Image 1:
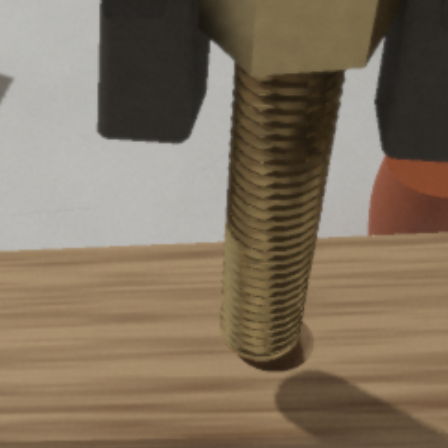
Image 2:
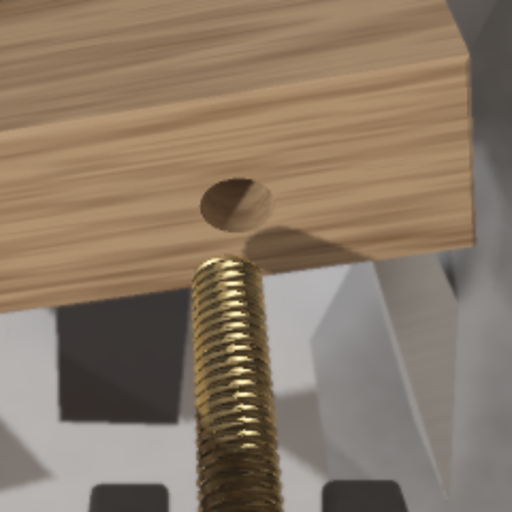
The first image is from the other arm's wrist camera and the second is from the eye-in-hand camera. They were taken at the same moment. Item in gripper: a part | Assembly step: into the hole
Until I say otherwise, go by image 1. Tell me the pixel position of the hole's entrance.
(272, 340)
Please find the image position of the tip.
(259, 329)
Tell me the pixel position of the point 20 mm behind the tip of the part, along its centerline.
(271, 224)
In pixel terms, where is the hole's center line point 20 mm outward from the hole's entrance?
(286, 233)
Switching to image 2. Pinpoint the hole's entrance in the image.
(237, 206)
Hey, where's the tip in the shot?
(227, 275)
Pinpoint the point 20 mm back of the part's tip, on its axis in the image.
(235, 410)
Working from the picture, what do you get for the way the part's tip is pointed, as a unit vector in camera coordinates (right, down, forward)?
[-0.01, -0.64, 0.77]
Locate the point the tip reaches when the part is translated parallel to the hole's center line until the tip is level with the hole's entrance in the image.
(224, 232)
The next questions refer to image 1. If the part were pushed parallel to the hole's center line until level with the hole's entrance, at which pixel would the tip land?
(255, 369)
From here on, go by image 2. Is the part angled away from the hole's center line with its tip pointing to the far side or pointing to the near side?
Near side
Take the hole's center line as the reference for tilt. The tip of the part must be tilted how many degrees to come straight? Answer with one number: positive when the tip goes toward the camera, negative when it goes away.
-5°
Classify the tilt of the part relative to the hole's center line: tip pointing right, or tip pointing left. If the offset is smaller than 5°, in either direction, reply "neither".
neither
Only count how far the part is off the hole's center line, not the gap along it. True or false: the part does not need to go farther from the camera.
True
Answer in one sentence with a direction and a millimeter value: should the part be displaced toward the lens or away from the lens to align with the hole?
It should be displaced 5.2 mm toward the lens.
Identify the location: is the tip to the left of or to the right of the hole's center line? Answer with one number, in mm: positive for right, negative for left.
-2.2
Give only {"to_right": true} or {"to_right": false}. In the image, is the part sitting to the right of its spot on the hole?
{"to_right": false}
